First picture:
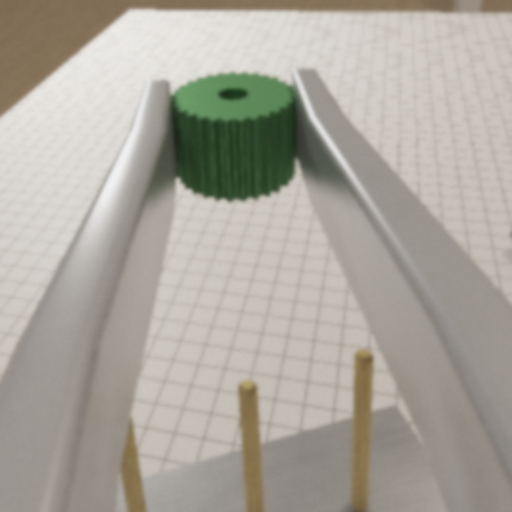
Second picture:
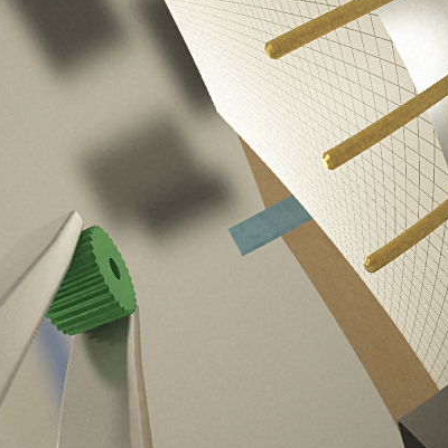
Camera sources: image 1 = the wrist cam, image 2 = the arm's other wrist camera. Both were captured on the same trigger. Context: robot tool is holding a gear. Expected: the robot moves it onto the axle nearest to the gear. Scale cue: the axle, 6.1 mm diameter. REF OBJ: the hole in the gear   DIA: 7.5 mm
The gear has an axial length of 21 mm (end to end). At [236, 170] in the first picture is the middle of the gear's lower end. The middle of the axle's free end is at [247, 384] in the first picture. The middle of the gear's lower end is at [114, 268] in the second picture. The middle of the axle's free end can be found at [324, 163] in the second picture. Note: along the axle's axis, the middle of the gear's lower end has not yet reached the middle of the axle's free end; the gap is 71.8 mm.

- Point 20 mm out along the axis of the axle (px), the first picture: [244, 331]
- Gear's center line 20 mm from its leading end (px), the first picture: [233, 98]
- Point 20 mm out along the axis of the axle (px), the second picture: [269, 194]
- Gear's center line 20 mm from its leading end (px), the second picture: [60, 291]
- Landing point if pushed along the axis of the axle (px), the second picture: [322, 161]
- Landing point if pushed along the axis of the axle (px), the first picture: [248, 381]

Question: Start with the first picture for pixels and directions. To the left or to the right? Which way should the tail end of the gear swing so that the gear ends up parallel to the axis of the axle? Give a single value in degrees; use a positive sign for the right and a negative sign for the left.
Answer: -1

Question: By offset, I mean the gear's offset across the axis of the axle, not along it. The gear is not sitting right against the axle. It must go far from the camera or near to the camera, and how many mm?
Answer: Near to the camera, by 1.2 mm.

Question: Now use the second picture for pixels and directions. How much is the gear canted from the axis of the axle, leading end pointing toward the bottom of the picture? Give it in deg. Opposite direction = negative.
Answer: 1
